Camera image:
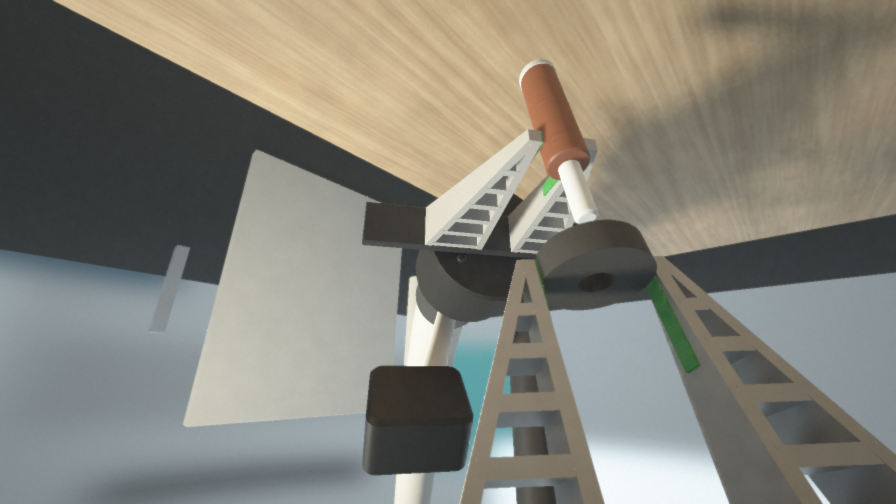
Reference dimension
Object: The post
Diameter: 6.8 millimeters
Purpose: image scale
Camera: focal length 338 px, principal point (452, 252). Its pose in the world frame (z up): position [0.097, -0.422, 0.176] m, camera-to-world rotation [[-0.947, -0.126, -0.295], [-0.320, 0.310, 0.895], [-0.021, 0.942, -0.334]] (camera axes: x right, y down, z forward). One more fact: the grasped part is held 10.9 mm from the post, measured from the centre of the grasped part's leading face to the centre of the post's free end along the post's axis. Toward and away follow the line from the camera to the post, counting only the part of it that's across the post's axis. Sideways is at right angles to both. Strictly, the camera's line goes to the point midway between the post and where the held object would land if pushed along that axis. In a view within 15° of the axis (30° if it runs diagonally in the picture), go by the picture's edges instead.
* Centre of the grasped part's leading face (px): (586, 255)
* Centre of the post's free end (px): (587, 218)
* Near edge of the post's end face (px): (585, 214)
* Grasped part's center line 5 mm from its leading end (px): (591, 270)
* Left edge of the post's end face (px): (578, 221)
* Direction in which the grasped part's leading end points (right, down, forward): [-0.04, -0.78, 0.63]
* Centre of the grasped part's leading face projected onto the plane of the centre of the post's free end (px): (576, 224)

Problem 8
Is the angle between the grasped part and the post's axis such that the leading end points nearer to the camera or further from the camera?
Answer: Further

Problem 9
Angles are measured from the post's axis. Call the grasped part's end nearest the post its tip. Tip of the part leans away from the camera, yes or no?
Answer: Yes

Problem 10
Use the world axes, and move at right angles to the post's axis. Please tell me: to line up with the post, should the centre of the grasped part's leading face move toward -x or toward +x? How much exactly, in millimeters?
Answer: 1.5 mm -x

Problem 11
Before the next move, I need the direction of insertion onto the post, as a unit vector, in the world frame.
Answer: [0.00, 0.25, -0.97]

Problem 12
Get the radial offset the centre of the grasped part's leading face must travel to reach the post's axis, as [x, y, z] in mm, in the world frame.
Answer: [-1.5, -3.0, -0.8]

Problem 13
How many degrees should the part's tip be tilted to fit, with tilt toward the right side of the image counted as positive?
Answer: 1.6°

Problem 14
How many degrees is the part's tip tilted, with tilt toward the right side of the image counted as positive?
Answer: -1.6°

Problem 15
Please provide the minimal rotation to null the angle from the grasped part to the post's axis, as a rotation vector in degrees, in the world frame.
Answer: [-5, -3, -1]
